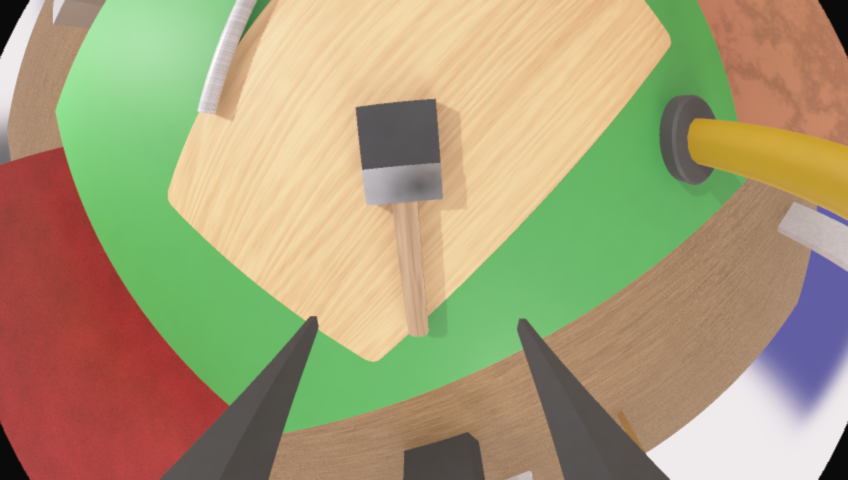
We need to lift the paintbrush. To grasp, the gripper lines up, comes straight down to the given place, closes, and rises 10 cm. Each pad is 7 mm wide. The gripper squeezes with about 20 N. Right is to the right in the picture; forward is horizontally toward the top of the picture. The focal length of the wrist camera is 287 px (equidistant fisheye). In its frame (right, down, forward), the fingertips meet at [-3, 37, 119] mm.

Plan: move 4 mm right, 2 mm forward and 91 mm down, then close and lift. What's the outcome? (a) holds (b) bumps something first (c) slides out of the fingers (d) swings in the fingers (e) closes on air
e

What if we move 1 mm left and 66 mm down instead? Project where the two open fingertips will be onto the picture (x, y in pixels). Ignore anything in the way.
[347, 259] and [486, 261]

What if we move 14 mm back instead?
[323, 345] and [512, 347]

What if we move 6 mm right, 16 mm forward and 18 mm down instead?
[336, 270] and [524, 272]

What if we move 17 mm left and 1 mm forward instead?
[283, 316] and [480, 323]

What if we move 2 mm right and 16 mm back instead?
[328, 348] and [515, 350]

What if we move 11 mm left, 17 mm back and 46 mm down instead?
[327, 298] and [473, 301]

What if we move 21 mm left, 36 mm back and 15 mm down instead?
[303, 354] and [462, 361]

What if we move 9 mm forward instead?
[314, 305] and [521, 307]
